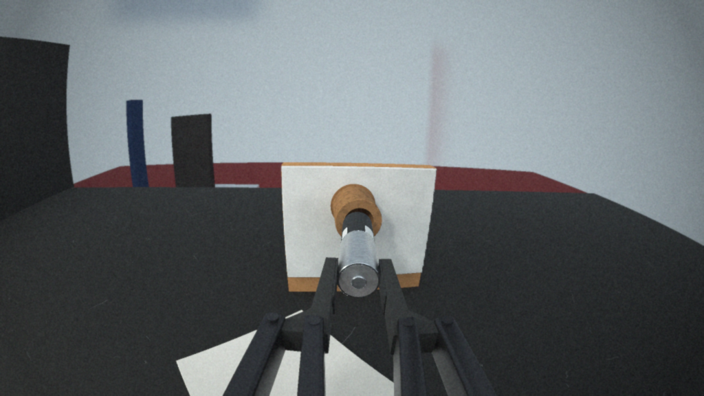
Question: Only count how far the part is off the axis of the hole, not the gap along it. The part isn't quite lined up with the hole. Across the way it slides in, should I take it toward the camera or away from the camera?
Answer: away
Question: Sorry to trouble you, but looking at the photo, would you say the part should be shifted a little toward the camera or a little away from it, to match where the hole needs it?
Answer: away
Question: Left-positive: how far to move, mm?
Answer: -2.0 mm
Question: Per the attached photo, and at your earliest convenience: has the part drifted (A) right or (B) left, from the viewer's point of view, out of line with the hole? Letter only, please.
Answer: B
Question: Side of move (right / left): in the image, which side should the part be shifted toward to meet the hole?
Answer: Right
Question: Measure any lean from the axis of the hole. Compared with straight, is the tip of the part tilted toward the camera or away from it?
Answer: The tip is tilted 3° away from the camera.
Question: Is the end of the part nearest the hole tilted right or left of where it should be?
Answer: right
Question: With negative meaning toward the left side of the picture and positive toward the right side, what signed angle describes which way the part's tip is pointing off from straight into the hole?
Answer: +7°
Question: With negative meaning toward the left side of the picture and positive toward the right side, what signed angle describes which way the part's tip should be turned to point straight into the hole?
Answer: -7°
